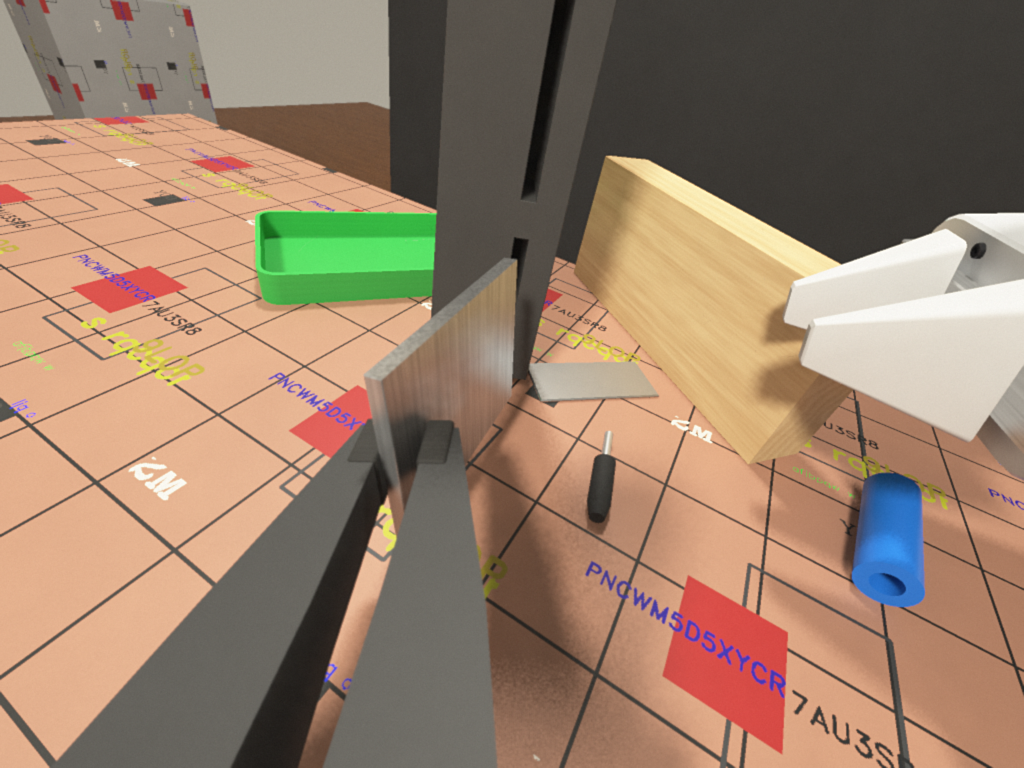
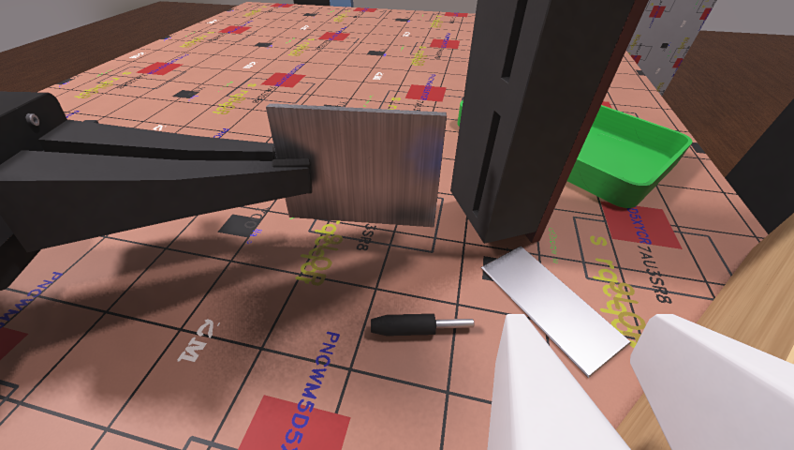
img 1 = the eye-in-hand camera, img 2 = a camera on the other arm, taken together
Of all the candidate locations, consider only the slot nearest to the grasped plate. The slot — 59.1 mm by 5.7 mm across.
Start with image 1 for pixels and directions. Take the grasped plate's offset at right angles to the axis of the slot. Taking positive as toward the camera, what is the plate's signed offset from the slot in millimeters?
+1.8 mm
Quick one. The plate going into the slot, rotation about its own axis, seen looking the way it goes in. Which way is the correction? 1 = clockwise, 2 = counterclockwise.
1
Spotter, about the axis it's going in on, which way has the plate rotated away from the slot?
Counterclockwise
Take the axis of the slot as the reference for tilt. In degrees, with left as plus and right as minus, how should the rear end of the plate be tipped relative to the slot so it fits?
-21°
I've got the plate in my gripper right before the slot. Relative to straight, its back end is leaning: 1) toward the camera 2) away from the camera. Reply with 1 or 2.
1
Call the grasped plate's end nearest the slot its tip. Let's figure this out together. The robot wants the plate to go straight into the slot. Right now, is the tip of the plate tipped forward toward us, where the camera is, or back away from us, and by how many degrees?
Back away from us, 4 degrees.
